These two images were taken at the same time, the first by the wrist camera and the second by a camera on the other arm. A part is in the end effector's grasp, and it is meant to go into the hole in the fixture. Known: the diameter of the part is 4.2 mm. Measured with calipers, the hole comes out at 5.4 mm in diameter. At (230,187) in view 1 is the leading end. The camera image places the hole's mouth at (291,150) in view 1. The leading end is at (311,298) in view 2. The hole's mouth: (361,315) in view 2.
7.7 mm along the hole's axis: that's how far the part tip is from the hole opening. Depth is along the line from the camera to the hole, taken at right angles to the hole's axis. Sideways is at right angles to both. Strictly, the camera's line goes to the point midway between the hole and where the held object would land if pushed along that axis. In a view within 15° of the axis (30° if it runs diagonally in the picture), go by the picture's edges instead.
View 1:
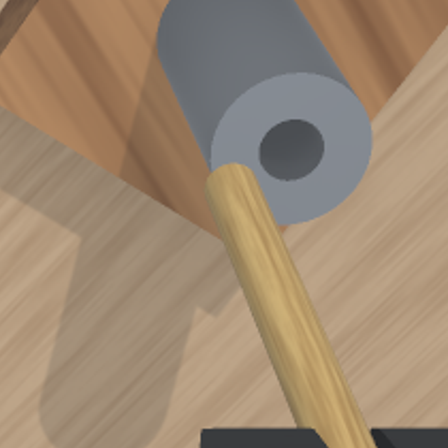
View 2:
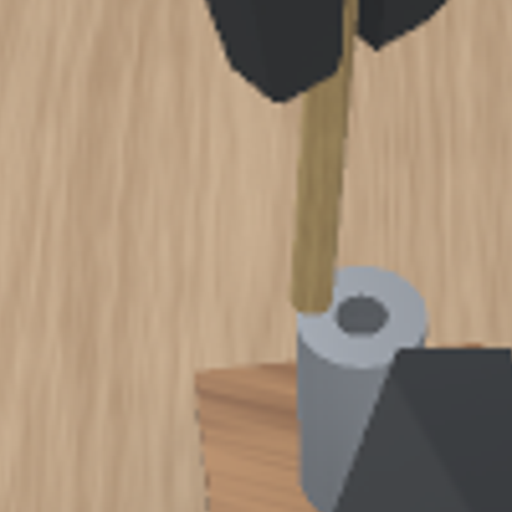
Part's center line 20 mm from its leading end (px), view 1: (284,315)
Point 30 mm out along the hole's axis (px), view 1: (380,312)
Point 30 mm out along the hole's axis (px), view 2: (364,106)
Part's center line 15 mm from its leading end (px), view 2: (318,200)
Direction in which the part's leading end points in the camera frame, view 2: [-0.08, 0.56, 0.82]
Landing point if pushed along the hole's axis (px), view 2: (311,347)
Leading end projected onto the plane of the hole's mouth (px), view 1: (213,150)
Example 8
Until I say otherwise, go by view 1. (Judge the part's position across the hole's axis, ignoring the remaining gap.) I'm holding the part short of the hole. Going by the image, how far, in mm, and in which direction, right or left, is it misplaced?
5.6 mm, left
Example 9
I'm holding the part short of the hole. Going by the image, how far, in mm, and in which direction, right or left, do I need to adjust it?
5.6 mm, right
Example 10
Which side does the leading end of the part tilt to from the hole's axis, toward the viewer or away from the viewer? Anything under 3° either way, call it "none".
Toward
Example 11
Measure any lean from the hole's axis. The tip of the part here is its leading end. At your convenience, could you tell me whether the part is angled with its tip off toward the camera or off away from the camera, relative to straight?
Toward
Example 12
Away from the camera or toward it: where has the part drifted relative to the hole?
Toward it
